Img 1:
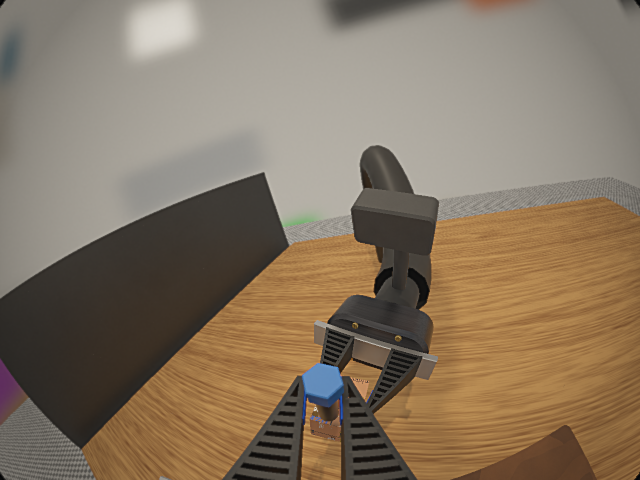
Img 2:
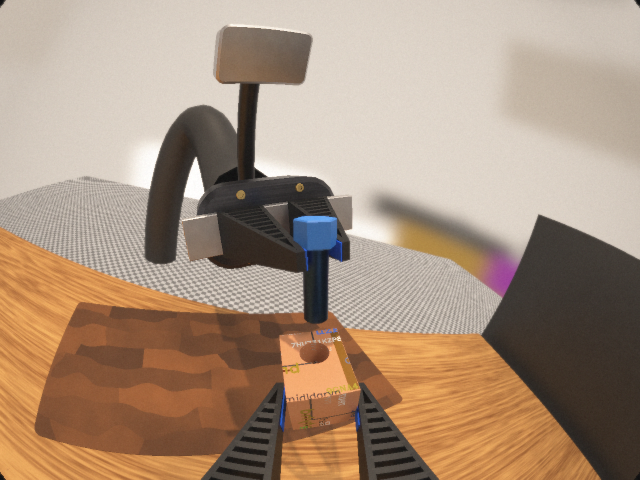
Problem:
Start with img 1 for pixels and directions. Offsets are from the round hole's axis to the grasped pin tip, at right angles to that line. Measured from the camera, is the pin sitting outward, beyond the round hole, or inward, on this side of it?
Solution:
Inward

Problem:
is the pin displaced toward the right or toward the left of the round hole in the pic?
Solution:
toward the left

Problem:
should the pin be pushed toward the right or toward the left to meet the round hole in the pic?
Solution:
toward the right

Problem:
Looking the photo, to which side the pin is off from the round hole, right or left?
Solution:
Left

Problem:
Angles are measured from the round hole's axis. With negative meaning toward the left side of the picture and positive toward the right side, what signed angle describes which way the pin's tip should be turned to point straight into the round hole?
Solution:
-4°

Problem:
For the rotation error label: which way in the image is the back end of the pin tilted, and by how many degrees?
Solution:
Left, 4°

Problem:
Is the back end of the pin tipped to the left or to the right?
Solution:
left

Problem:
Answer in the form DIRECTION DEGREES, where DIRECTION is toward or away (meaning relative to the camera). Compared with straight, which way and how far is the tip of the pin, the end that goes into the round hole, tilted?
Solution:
away 8

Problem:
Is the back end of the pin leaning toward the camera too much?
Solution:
Yes

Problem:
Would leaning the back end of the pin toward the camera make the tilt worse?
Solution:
Yes
